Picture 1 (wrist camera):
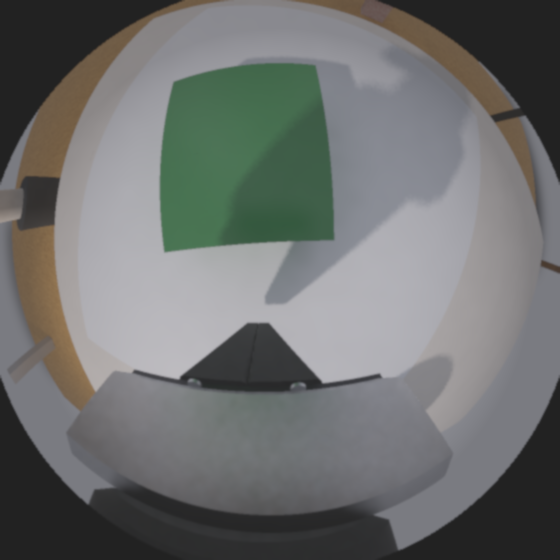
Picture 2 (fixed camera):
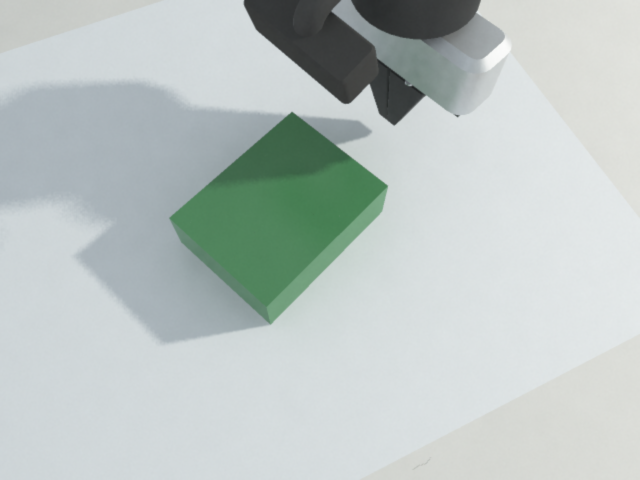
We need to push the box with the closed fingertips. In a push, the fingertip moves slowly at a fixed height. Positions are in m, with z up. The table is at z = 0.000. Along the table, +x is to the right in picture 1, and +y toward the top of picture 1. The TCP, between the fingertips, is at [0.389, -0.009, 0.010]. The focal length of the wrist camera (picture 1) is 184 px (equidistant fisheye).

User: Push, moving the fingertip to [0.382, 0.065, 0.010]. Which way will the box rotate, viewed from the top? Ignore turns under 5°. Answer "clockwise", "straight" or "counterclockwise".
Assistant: straight

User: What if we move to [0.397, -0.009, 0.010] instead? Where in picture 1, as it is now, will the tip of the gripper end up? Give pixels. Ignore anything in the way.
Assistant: [271, 325]

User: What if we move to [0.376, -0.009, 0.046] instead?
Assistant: [226, 362]

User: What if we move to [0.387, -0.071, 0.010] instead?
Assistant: [260, 388]

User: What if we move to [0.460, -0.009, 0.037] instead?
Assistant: [381, 342]
